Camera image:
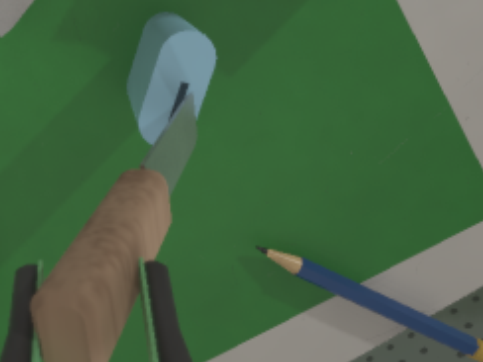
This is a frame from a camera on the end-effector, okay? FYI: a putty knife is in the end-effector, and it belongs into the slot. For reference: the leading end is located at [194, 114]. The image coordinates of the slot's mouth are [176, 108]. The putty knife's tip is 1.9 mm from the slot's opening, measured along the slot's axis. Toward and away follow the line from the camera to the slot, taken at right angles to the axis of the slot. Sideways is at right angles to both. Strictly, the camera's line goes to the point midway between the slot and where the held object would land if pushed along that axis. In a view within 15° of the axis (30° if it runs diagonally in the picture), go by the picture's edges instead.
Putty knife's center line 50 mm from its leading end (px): [165, 164]
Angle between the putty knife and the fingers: 22.7°
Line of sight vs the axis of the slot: 18.0°
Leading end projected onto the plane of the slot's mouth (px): [193, 113]
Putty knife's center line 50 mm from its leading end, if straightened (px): [225, 161]
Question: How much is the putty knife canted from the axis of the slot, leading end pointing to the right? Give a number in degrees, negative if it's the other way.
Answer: 18.2
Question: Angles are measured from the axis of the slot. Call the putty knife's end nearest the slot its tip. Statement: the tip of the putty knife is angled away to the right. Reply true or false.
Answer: true
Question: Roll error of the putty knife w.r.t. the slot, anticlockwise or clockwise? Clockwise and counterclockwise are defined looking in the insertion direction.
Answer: Anticlockwise
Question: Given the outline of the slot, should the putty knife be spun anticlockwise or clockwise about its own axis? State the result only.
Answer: Clockwise
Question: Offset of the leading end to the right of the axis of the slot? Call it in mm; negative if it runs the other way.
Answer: 4.5
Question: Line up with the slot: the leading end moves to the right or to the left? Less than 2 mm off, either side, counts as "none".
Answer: Left
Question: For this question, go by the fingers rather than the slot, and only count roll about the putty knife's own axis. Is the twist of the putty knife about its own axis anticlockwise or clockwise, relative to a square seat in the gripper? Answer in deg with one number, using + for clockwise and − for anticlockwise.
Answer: -6.2
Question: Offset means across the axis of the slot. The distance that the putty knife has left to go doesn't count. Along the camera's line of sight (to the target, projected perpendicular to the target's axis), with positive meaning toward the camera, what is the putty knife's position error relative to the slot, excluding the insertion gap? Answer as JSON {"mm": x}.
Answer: {"mm": -4.9}
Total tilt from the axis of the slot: 20.1°
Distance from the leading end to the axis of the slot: 6.7 mm
